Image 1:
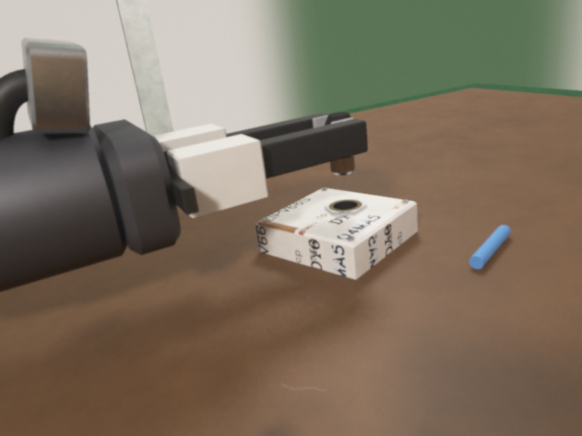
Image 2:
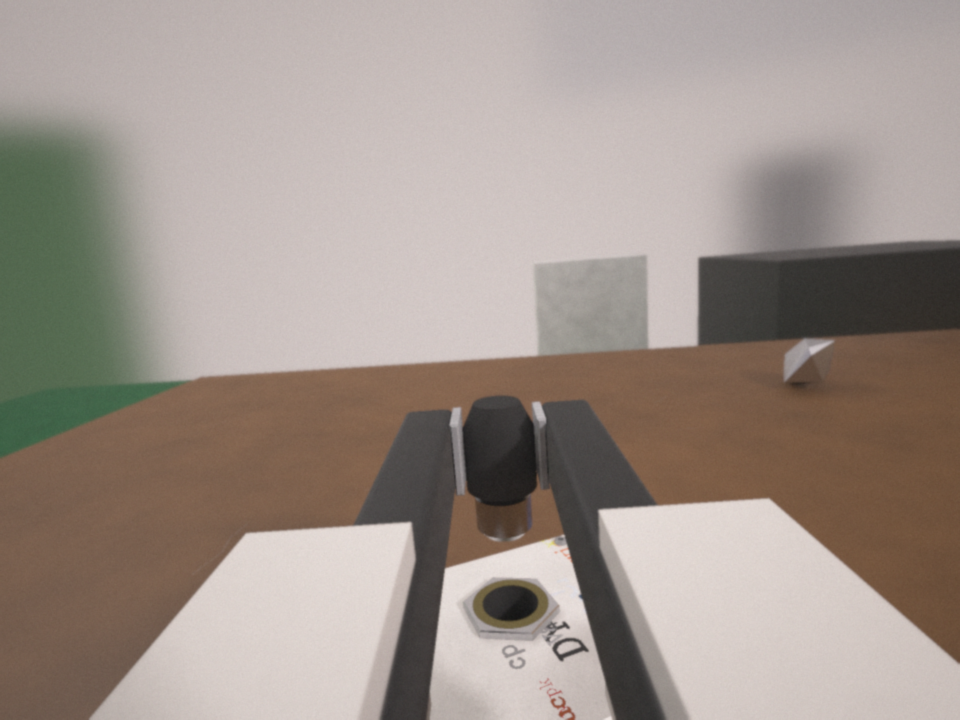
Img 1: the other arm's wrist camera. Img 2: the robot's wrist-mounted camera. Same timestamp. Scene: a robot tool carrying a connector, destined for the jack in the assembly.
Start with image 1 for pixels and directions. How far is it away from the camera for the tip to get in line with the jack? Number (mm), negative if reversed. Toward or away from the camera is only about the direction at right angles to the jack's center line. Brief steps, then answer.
Image 1: tip at (343, 172), jack at (345, 205)
Image 2: tip at (505, 531), jack at (510, 602)
Let g be the gap along the axis, d the offset away from image 1's camera, and s the offset to the right in image 1
s ≈ 0.2 mm
In image 1 it looks 21.1 mm out along the axis: 0.93 g + 0.36 d = 21.1
In image 2 it looks 0.0 mm across the axis (right is positive): -0.84 d + 0.54 s = 0.0
Solving: g = 22.6 mm, d = 0.1 mm
=> -0.1
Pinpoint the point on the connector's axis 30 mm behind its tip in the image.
(339, 127)
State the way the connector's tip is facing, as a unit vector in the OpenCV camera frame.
[0.12, 0.92, 0.37]
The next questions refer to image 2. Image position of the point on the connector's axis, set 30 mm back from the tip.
(498, 430)
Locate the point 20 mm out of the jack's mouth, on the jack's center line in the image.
(505, 539)
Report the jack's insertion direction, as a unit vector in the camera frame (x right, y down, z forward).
[0.08, 0.98, 0.20]
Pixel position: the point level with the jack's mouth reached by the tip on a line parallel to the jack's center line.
(510, 602)
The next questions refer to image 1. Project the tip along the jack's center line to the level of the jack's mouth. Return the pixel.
(345, 205)
